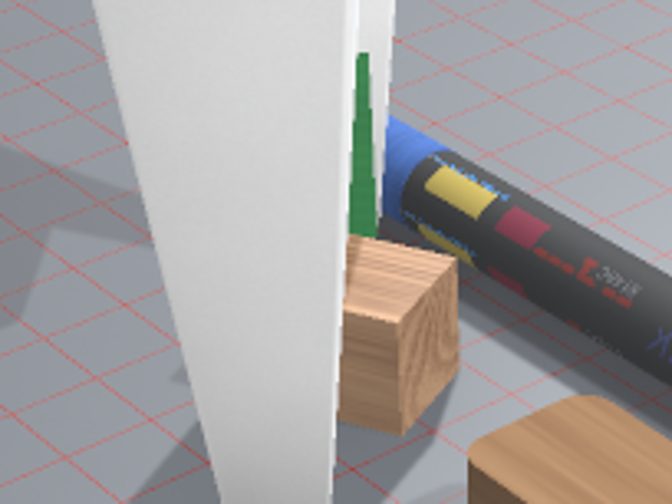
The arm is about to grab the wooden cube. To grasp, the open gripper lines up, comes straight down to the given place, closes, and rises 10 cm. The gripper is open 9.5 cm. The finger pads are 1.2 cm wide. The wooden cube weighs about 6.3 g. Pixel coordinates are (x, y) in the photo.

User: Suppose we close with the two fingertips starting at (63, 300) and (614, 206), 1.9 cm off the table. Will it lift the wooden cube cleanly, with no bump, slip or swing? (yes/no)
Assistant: no
